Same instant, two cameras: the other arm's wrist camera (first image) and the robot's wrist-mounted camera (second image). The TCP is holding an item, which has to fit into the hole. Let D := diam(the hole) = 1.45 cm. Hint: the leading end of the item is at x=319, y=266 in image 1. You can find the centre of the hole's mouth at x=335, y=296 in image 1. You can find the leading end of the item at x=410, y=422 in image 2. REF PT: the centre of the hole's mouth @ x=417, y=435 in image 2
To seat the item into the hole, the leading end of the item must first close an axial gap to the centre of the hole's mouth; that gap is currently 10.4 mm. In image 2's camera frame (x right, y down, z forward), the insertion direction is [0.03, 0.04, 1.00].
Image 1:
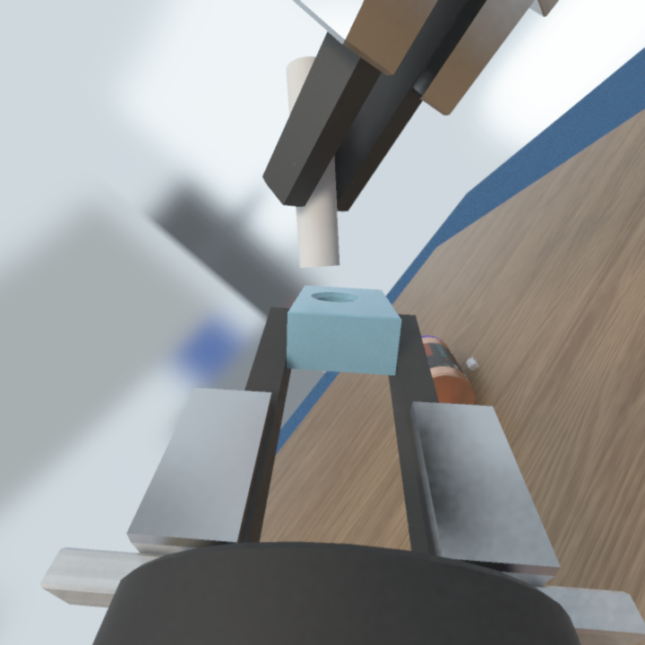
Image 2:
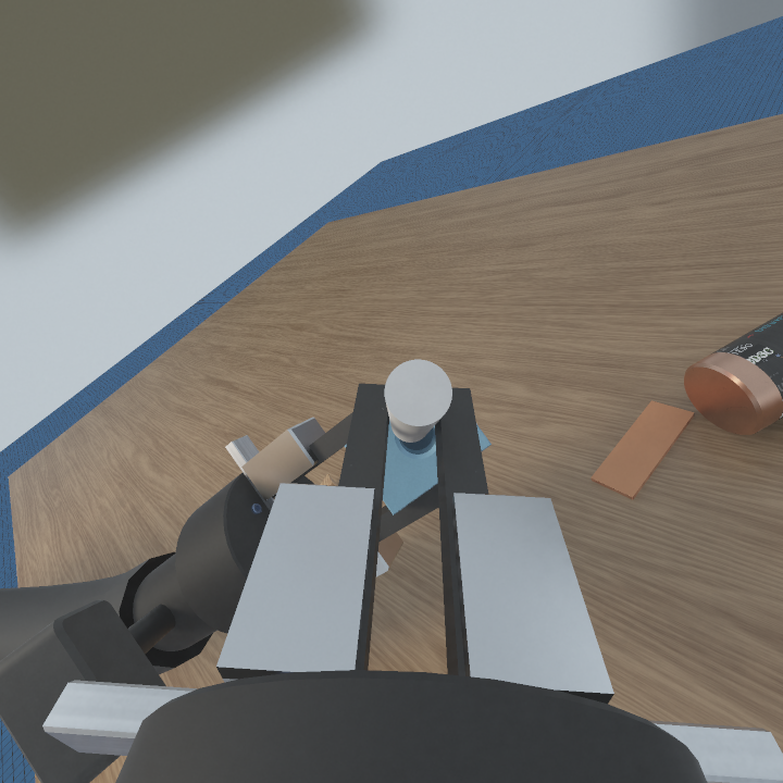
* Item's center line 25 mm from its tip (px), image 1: x=315, y=192
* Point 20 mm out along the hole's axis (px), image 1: x=339, y=239
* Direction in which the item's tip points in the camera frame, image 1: [0.06, 0.98, 0.18]
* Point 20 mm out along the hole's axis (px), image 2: x=420, y=440
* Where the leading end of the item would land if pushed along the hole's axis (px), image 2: x=410, y=421
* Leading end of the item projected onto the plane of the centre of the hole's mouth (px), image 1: x=318, y=295

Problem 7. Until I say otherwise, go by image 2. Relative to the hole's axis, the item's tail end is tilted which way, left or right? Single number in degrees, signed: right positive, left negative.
0

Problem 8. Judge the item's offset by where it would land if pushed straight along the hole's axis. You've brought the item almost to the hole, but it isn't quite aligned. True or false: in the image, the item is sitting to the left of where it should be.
True

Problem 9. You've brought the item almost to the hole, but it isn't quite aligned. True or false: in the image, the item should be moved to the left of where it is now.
False

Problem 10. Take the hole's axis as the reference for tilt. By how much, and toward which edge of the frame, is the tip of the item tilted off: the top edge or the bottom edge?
8° toward the bottom edge

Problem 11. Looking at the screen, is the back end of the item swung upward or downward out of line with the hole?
upward

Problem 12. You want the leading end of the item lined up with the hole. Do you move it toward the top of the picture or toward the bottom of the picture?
Down

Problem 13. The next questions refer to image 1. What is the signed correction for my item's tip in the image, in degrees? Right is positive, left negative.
-6°

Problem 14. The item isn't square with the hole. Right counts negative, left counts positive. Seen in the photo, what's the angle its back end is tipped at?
6°
